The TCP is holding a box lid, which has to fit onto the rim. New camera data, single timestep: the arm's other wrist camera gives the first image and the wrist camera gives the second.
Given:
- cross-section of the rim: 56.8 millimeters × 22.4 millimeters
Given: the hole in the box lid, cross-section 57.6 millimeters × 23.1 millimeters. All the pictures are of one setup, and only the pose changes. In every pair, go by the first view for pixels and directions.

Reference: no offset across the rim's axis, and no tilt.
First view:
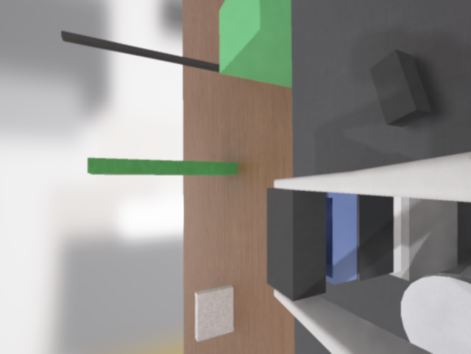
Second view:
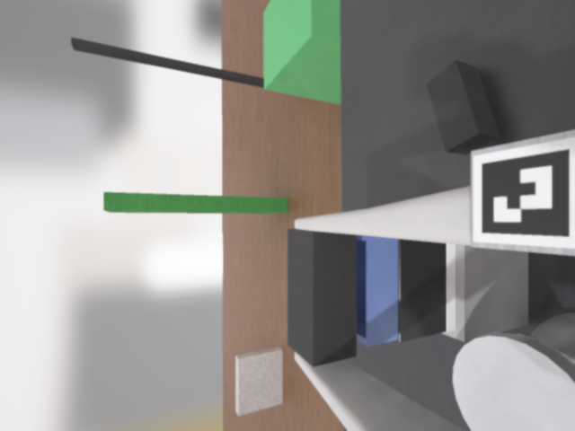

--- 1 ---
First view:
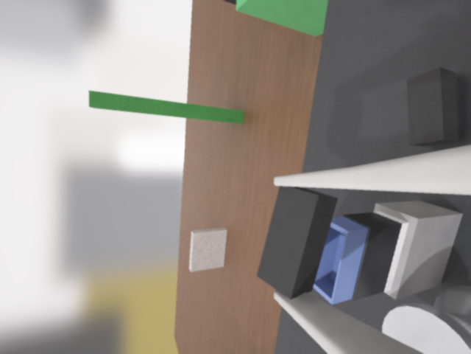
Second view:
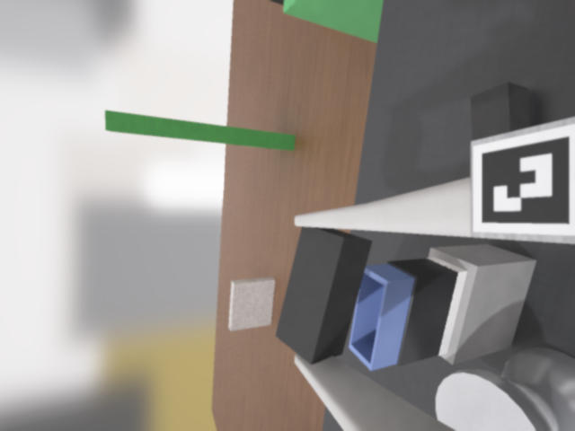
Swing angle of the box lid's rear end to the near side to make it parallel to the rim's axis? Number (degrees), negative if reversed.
-19.5
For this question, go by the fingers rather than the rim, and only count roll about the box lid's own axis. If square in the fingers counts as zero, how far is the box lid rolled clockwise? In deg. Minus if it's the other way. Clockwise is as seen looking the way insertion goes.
13.0
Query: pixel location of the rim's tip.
(327, 260)
